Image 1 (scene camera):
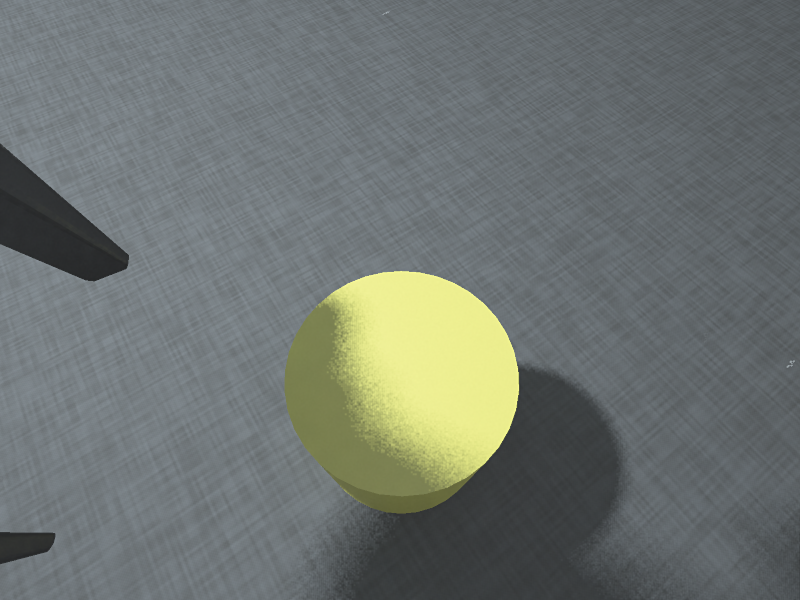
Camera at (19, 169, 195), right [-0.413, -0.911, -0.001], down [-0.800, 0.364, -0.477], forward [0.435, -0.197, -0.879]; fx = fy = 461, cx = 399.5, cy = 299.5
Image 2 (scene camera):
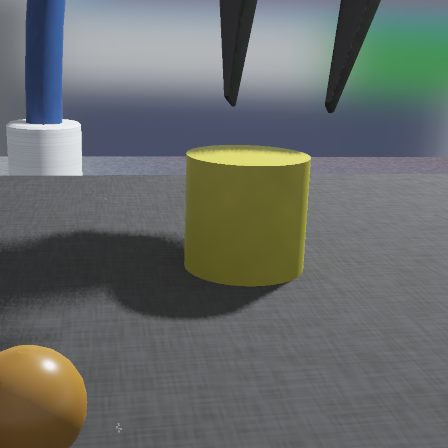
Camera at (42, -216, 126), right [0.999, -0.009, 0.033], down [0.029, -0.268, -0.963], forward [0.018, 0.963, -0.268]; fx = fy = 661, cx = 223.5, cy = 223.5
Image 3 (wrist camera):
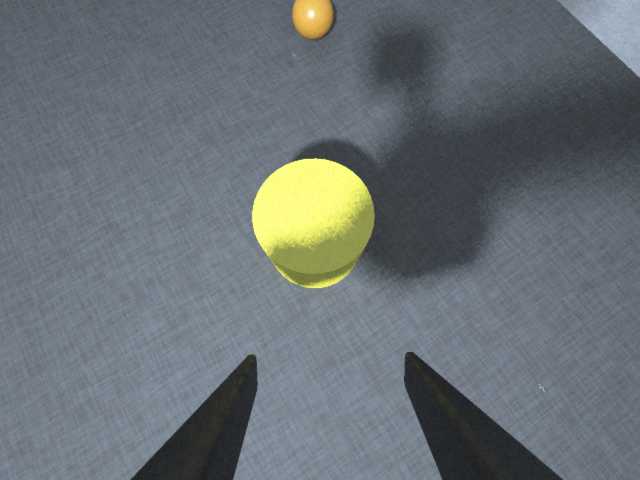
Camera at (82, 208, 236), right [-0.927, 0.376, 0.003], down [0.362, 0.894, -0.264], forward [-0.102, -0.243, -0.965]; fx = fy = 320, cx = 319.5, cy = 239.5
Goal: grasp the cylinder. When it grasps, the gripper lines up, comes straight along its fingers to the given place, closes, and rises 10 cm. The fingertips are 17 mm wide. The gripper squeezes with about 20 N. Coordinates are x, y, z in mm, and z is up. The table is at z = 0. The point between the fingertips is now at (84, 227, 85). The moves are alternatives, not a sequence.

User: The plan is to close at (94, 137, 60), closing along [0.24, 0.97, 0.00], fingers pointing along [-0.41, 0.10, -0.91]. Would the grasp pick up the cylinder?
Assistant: No

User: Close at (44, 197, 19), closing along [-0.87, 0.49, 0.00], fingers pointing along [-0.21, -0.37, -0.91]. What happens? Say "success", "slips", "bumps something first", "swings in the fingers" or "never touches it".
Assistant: bumps something first

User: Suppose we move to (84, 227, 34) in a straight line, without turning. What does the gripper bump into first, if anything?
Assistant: Nothing

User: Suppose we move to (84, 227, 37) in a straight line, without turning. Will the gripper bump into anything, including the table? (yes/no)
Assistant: no

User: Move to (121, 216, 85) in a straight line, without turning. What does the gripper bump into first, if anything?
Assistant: Nothing
